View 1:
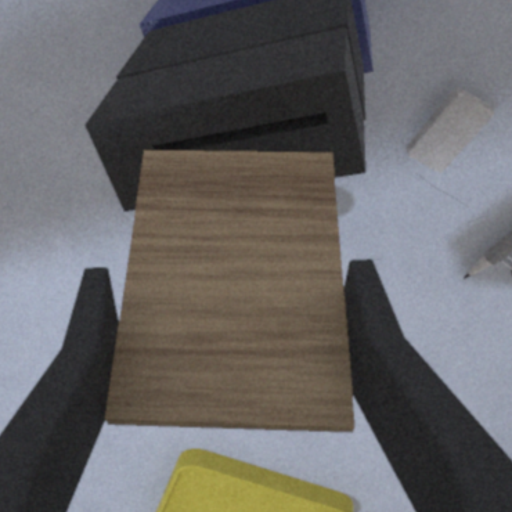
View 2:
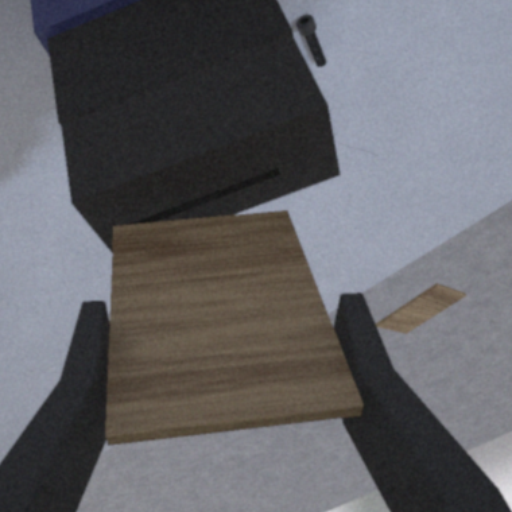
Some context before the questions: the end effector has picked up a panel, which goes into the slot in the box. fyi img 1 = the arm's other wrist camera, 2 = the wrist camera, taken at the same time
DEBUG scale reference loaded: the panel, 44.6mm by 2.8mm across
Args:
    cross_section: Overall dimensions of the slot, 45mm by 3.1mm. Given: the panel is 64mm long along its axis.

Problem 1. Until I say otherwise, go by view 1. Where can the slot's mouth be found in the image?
(237, 135)

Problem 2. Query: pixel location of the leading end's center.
(237, 154)

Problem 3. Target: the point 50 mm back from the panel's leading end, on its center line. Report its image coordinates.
(231, 352)

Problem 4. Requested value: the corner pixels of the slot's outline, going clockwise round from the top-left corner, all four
(152, 145), (325, 112), (328, 123), (156, 155)

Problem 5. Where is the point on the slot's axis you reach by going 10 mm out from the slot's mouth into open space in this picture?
(231, 155)

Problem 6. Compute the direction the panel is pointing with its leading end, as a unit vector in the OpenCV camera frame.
[0.04, -0.81, 0.59]

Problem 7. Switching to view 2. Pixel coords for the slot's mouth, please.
(199, 201)

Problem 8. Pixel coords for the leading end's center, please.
(201, 222)

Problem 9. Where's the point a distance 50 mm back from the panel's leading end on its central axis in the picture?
(226, 365)

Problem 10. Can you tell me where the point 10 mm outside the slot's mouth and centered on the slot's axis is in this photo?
(208, 230)

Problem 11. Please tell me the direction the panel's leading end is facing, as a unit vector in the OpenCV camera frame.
[-0.11, -0.57, 0.81]

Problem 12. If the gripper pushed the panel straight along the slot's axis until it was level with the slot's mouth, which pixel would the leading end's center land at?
(195, 199)

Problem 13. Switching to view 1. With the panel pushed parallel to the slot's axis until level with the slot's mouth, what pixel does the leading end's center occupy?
(242, 139)

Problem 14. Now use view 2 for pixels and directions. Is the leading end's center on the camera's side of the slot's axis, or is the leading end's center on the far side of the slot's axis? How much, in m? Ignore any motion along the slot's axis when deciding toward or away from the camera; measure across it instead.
camera's side, 0.0012 m

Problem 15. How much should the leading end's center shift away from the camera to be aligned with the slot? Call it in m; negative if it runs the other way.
0.0012

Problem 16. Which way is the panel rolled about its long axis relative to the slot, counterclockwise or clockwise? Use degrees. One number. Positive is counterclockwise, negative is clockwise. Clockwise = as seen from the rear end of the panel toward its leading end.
-17

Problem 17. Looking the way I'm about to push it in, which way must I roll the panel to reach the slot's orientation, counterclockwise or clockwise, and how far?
Counterclockwise, 17°.

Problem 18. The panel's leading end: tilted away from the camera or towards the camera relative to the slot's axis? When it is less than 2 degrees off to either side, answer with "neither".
away

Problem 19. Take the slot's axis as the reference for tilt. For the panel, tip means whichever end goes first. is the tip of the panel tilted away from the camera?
yes

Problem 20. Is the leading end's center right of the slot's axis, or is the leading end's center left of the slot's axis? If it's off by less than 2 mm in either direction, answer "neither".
neither

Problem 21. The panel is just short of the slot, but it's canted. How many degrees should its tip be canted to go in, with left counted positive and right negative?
+3°
